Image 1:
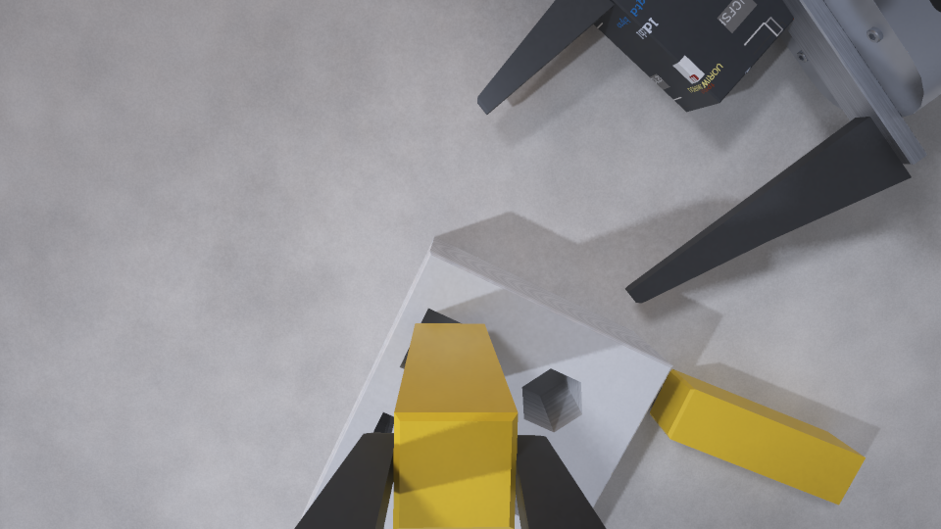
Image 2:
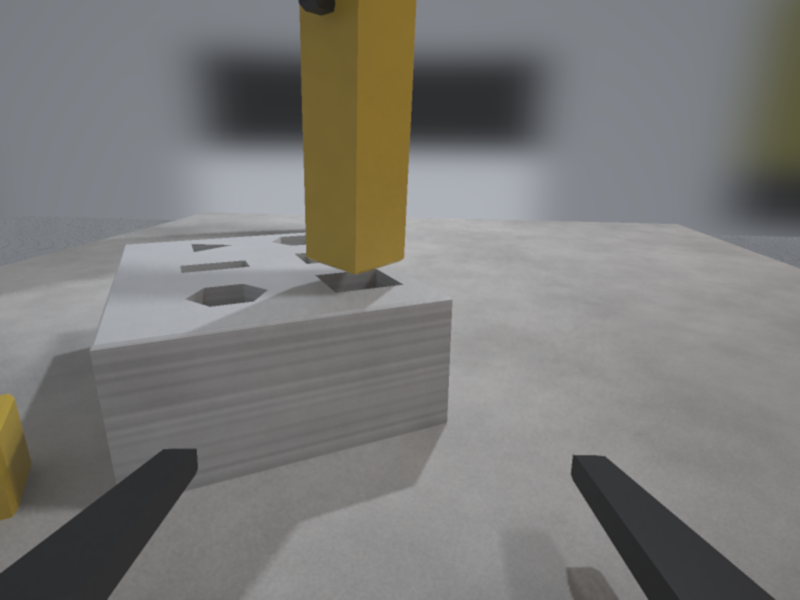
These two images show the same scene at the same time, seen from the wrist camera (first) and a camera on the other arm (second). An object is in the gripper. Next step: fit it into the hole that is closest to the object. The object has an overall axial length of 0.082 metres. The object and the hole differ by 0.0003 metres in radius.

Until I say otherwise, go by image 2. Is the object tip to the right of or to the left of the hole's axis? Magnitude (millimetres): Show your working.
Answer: Tip at (355, 261), hole at (358, 279)
Gap along the axis ≈ 7.0 mm
Pushed straight in, it lands at (355, 281)
Its miss has a component of 2.1 px to the left
Scale that way ≈ 2.93 px/mm
Offset = 2.1 / 2.93 = 0.7 mm
Answer: 0.7 mm left
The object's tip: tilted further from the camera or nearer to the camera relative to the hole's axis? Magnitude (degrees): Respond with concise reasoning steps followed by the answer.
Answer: If it were straight, the object would be seen about 77° from end-on
It's seen about 73° from end-on
Its rear end leans 77 - 73 = 4° nearer to the camera, so its tip points further from the camera
Answer: 4° further
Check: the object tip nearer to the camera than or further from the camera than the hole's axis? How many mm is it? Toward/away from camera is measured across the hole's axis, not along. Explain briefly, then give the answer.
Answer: Image 2: tip at (355, 261), hole at (358, 279)
Image 1: tip at (449, 356), hole at (444, 351)
Let g be the gap along the axis, d the offset away from image 2's camera, and s the offset to the right in image 2
s ≈ -0.7 mm
In image 2 it looks 6.3 mm out along the axis: 0.96 g + 0.26 d = 6.3
In image 1 it looks 1.7 mm across the axis (right is positive): -0.68 d - 0.74 s = 1.7
Solving: g = 7.0 mm, d = -1.7 mm
Answer: 1.7 mm nearer
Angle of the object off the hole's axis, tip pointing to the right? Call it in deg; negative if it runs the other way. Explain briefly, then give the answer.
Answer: Tip at (355, 261)
50 mm back along its center line: (357, 100)
If it were straight, that would be at (352, 101)
The difference has a component of 4.8 px to the right
At about 3.32 px/mm, that's 4.8 / 3.32 = 1.4 mm
Its rear end leans asin(1.4 / 50) = 2° that way, so its tip points to the left
Answer: -2
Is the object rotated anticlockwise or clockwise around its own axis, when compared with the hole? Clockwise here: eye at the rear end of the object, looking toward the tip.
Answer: anticlockwise
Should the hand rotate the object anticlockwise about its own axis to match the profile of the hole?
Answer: no
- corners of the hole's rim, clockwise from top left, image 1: (428, 307), (489, 336), (460, 394), (399, 367)
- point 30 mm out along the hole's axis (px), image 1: (442, 384)
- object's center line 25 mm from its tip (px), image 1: (450, 379)
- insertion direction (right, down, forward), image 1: [-0.03, -0.16, 0.99]
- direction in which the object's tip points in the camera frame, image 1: [-0.05, -0.10, 0.99]
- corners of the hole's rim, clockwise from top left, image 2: (315, 275), (376, 268), (403, 284), (335, 292)
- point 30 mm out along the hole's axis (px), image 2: (356, 191)
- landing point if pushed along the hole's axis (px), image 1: (449, 349)
